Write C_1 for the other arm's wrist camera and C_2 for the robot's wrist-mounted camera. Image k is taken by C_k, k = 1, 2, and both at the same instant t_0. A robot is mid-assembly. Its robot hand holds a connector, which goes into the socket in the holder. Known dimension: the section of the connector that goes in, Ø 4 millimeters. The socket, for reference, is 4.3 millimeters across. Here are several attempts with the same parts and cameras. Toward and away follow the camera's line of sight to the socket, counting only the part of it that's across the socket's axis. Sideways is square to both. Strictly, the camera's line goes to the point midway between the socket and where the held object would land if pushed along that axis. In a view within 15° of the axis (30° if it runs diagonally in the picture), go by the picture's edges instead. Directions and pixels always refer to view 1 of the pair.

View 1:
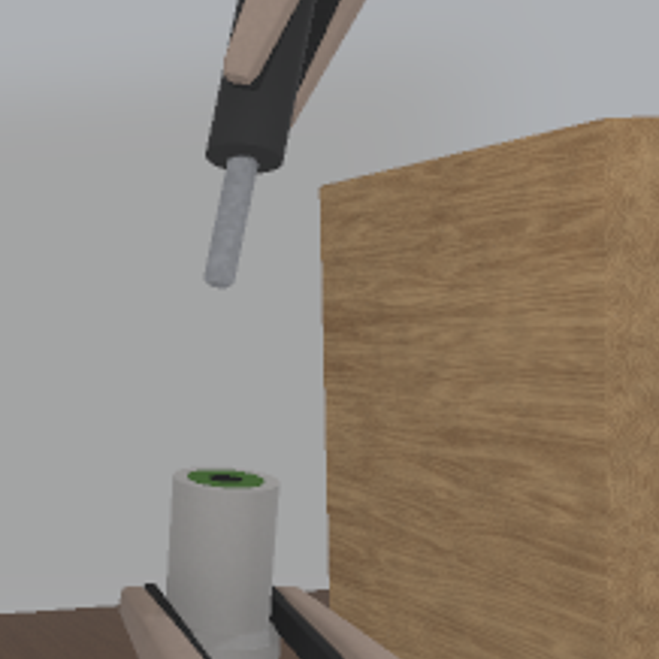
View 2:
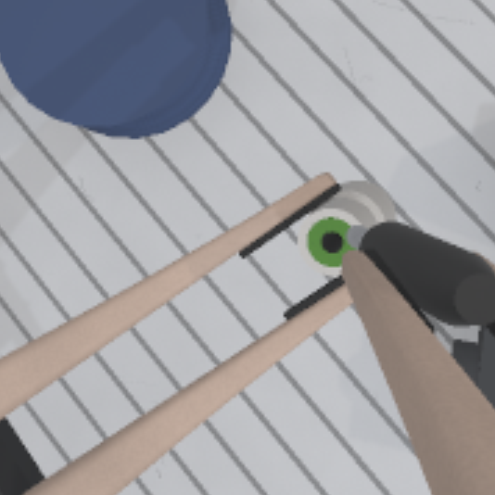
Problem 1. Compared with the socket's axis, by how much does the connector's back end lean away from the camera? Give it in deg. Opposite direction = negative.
22
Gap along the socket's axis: 0.0245 m

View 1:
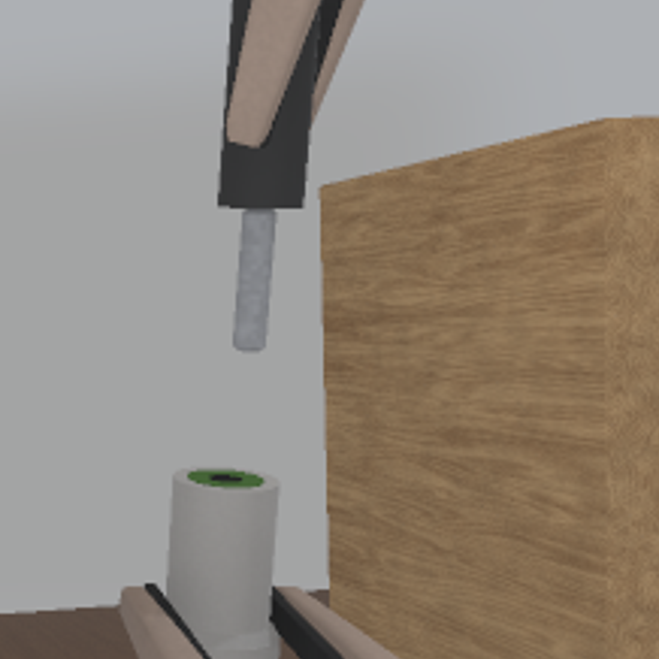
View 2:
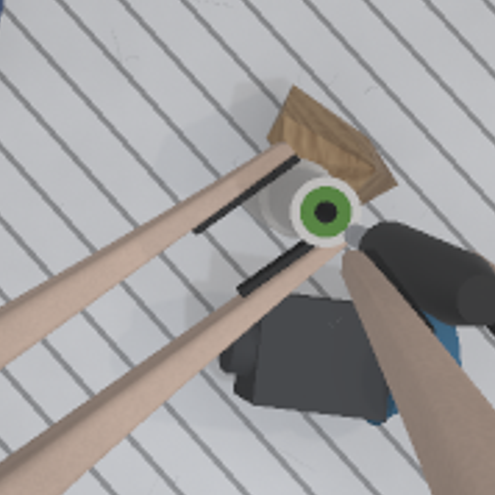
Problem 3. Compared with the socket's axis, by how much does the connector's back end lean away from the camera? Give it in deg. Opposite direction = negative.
1
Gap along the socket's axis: 0.0171 m
